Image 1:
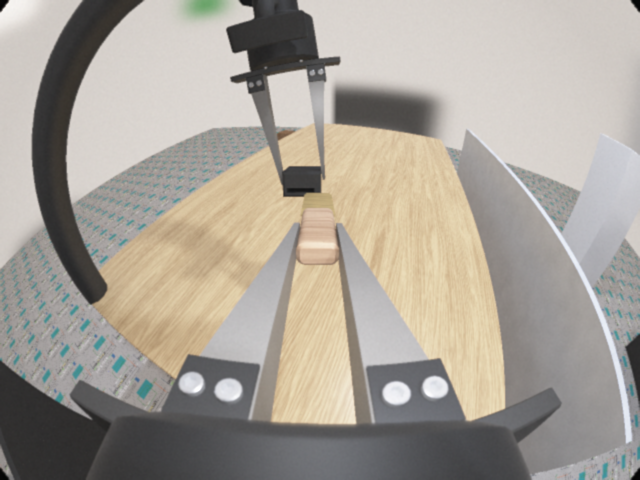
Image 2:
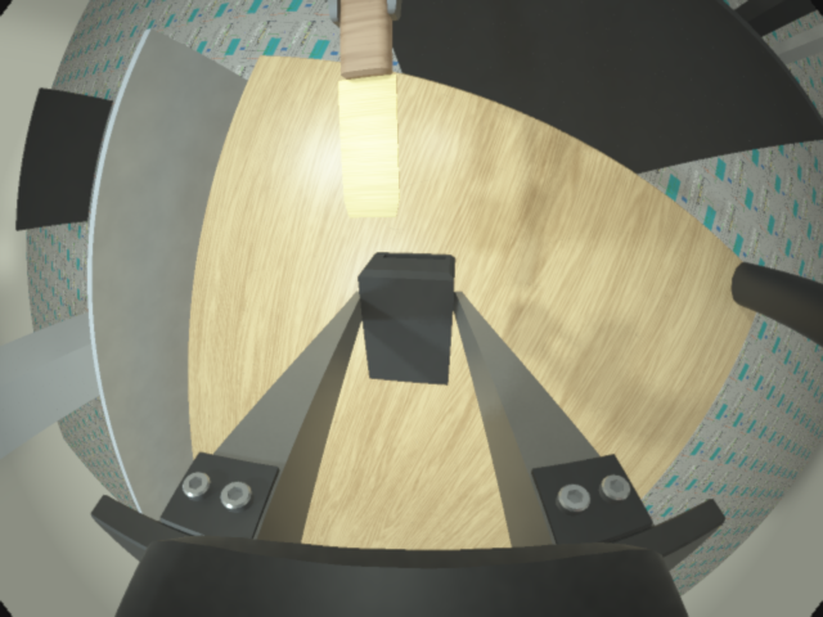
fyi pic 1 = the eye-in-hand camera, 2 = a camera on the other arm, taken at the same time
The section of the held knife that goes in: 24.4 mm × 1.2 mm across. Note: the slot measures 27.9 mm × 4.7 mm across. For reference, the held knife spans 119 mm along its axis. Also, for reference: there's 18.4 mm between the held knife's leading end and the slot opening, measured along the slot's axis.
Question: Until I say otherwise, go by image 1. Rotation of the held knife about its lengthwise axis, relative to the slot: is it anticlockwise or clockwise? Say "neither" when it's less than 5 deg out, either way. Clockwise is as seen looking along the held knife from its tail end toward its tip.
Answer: neither
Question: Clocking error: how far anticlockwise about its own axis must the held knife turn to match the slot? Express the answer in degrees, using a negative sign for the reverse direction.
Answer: 0.0
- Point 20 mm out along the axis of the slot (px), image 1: (298, 194)
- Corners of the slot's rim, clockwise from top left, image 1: (286, 188), (314, 188), (314, 192), (286, 192)
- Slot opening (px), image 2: (414, 256)
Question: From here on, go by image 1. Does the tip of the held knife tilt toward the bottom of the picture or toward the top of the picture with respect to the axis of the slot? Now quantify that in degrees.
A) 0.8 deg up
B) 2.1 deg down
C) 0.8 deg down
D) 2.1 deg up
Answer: D
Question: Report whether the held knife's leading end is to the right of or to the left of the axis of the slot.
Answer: Right
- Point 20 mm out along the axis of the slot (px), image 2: (413, 213)
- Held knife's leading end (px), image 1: (318, 193)
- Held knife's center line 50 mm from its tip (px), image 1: (317, 210)
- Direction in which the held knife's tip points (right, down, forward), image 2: [0.02, 0.89, 0.46]
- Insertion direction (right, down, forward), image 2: [0.02, 0.87, 0.49]
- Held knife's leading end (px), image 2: (372, 217)
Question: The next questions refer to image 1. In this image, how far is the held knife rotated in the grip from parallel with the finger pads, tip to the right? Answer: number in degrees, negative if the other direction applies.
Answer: -0.5
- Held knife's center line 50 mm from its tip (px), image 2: (367, 102)
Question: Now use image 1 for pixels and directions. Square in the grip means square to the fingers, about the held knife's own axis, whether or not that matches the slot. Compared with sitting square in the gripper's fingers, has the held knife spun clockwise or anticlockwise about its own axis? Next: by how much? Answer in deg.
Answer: 0.0 deg
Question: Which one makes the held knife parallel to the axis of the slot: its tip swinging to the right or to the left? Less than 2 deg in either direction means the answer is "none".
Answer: none
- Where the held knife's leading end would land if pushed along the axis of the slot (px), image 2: (374, 256)
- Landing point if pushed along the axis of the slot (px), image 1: (318, 189)
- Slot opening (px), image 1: (300, 190)
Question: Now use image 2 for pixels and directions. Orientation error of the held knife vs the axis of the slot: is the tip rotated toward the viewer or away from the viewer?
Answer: Toward
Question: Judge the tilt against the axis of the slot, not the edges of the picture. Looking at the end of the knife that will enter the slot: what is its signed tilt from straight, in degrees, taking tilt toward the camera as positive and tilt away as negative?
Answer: 2.2°
